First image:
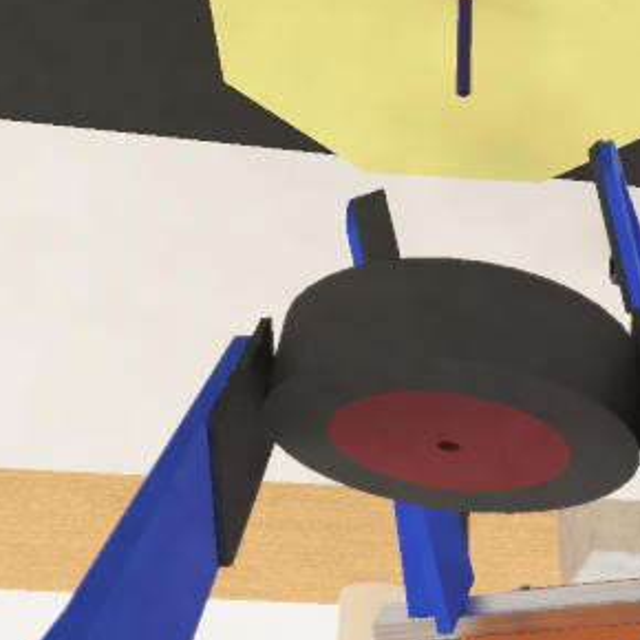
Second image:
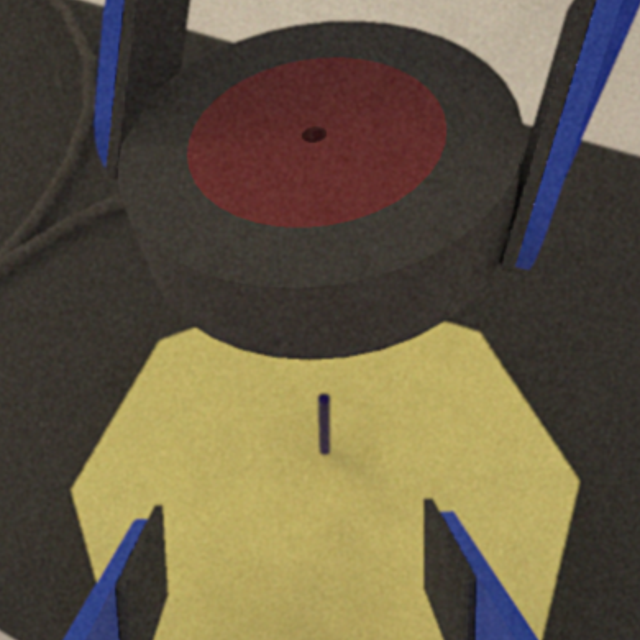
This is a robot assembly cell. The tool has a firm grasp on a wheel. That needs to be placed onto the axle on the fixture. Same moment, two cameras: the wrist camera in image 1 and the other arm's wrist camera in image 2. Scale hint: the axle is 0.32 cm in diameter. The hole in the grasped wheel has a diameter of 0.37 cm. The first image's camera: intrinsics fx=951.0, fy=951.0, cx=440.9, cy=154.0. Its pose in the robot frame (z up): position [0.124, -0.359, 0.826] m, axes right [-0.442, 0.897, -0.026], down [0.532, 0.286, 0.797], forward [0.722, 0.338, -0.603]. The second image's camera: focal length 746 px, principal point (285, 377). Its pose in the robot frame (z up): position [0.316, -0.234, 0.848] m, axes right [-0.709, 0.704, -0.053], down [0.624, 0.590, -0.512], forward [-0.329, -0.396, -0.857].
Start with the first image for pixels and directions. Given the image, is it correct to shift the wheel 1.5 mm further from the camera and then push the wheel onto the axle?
No. Tilt the wheel's back end 5° to the right, pivoting on its leading end. Then make that move, and slide it straight on.
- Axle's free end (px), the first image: (463, 93)
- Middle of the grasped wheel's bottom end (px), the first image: (459, 352)
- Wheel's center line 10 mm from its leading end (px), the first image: (452, 408)
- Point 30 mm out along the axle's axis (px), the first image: (461, 216)
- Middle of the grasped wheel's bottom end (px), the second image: (324, 216)
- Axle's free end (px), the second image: (324, 398)
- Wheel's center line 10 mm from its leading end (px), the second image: (318, 168)
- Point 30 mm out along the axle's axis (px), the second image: (322, 322)
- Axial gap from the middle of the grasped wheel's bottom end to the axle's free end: 58.1 mm
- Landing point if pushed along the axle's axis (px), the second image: (326, 392)
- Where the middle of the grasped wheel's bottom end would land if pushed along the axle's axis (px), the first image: (463, 88)
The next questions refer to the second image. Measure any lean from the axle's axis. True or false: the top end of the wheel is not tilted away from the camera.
False
